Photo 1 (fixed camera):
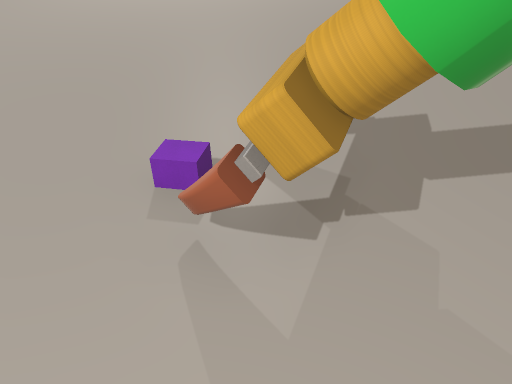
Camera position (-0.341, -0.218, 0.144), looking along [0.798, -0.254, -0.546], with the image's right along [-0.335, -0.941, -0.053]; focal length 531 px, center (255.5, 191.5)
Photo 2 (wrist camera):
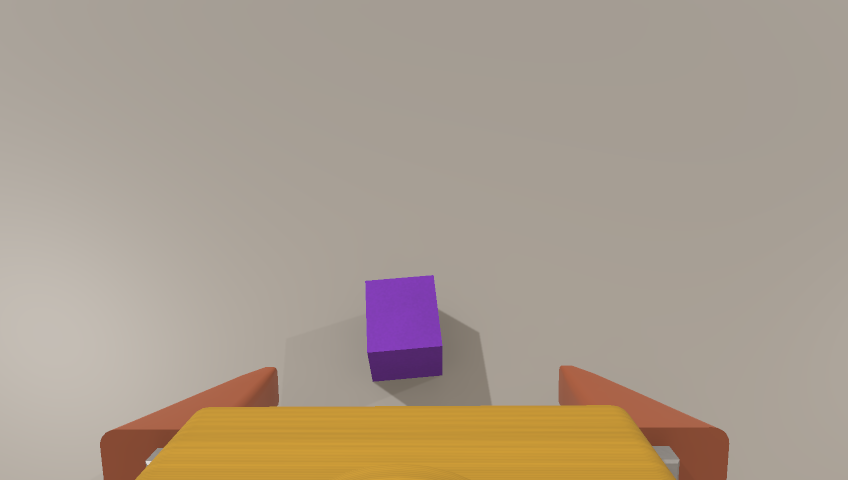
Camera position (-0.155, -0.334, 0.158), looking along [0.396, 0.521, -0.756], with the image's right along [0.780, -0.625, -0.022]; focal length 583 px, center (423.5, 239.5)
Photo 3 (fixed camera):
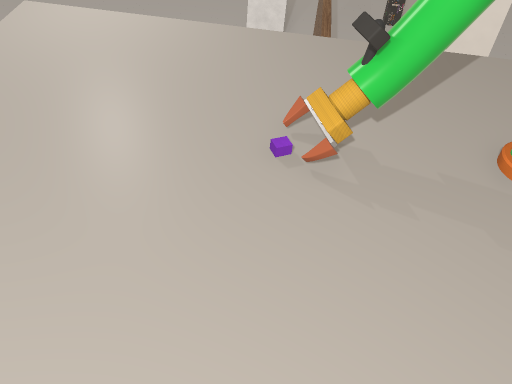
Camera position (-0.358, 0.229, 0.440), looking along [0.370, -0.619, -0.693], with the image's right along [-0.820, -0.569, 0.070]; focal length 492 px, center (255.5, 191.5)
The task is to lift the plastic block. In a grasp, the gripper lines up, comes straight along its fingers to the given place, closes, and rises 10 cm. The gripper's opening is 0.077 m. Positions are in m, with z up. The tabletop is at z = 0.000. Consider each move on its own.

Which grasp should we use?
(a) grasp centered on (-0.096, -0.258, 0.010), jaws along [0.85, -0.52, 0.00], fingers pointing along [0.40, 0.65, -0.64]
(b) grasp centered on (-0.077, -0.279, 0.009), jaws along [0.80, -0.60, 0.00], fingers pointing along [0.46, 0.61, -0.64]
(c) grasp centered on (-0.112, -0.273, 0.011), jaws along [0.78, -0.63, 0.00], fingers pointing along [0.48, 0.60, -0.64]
(a)

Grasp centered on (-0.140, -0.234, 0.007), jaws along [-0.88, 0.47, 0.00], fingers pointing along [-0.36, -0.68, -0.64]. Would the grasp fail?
Yes
